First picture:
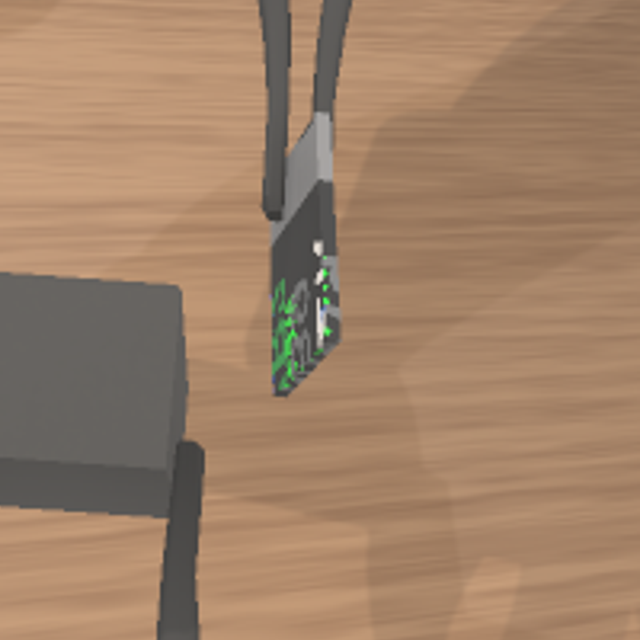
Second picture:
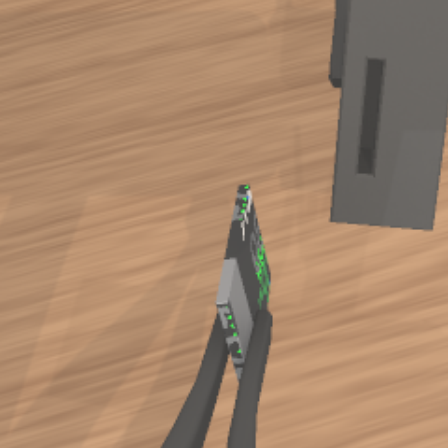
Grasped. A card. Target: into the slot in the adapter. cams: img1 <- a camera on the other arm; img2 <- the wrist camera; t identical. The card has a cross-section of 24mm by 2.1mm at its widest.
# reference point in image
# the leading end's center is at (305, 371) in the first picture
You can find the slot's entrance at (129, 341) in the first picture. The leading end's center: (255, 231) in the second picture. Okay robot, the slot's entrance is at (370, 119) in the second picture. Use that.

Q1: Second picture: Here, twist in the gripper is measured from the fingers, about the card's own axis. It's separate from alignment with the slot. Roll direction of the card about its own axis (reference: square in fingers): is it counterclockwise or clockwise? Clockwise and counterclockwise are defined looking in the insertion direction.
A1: counterclockwise
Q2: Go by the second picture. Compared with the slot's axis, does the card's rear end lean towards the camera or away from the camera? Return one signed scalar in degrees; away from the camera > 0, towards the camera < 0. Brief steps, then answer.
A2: If it were straight, the card would be seen about 33° from end-on
It's seen about 40° from end-on
Its rear end leans 40 - 33 = 7° away from the camera, so its leading end points towards the camera
Answer: 7
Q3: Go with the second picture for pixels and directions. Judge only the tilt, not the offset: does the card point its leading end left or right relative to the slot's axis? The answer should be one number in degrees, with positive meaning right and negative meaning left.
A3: -5
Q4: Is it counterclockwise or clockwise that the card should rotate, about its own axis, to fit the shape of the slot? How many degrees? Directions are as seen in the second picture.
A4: 13 degrees clockwise
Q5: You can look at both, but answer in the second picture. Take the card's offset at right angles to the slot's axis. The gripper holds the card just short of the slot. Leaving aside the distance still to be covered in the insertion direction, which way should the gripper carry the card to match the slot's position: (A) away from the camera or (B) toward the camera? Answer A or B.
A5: B
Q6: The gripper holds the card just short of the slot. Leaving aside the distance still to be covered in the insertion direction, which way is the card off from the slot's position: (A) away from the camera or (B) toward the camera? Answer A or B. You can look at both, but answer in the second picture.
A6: A
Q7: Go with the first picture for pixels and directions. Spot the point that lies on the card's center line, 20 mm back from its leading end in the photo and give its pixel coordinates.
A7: (300, 227)
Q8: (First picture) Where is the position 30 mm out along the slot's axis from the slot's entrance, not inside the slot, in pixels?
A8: (155, 92)
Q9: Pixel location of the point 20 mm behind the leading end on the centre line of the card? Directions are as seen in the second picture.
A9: (244, 303)
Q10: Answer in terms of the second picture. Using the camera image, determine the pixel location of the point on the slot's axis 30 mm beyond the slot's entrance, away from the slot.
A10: (368, 192)
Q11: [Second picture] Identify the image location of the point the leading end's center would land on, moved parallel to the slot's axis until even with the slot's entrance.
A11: (257, 224)
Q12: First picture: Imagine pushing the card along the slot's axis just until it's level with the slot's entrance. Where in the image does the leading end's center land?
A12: (304, 394)
